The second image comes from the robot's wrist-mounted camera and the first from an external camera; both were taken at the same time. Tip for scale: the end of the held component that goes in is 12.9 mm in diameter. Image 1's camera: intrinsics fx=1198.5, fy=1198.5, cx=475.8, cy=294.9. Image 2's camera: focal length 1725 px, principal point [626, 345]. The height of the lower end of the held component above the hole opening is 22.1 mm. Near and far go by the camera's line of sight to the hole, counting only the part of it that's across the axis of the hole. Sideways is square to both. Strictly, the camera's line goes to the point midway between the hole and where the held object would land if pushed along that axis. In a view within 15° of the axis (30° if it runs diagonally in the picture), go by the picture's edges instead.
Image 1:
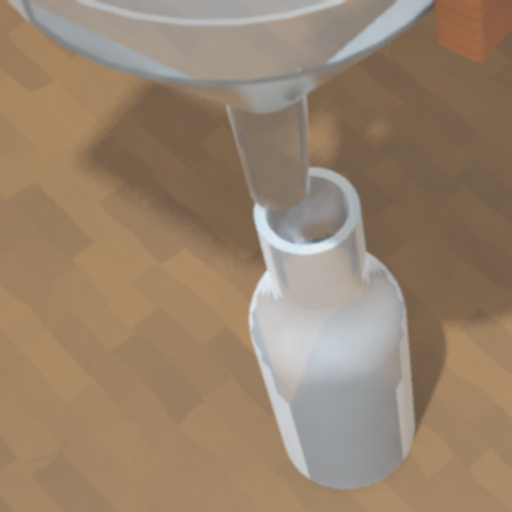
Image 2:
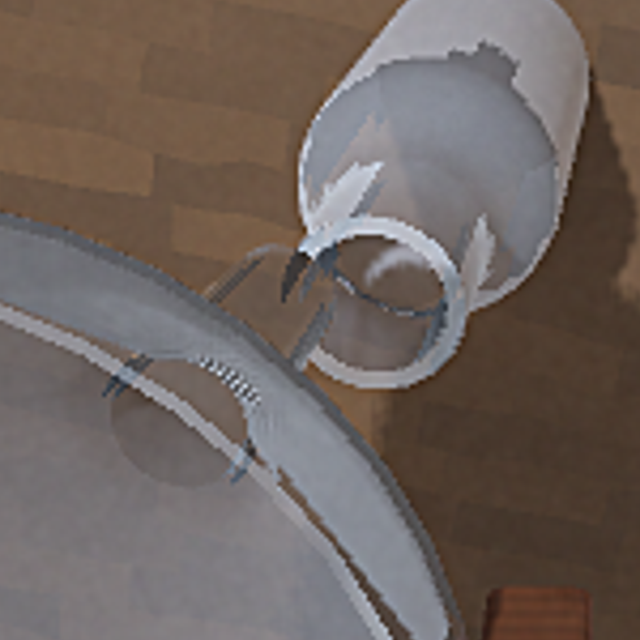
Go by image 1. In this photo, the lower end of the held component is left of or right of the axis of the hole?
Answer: left
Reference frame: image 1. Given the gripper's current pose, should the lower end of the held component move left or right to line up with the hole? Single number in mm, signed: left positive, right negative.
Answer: -4
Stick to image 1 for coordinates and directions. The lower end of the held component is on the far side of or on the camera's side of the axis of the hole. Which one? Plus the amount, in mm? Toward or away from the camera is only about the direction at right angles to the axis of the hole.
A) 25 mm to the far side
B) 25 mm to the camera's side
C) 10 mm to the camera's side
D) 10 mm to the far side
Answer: C
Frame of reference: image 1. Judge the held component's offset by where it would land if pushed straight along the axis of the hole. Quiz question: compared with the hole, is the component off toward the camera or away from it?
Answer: Toward it
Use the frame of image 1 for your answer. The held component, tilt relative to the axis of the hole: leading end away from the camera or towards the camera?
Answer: away
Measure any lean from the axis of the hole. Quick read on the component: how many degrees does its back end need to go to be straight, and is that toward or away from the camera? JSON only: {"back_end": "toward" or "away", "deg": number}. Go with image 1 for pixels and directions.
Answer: {"back_end": "away", "deg": 3}
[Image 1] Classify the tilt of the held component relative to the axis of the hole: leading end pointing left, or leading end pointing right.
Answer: left
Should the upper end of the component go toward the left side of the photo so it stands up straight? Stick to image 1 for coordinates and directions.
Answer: Yes
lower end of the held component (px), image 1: [279, 185]
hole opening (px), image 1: [307, 209]
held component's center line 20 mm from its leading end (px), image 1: [268, 114]
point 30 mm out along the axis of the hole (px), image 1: [287, 109]
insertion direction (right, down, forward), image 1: [-0.01, 0.51, 0.86]
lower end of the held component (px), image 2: [281, 296]
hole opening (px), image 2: [373, 304]
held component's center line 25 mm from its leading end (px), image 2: [195, 404]
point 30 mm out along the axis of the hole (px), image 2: [316, 421]
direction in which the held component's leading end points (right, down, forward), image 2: [0.10, -0.38, 0.92]
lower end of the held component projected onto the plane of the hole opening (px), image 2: [328, 221]
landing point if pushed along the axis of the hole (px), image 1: [294, 254]
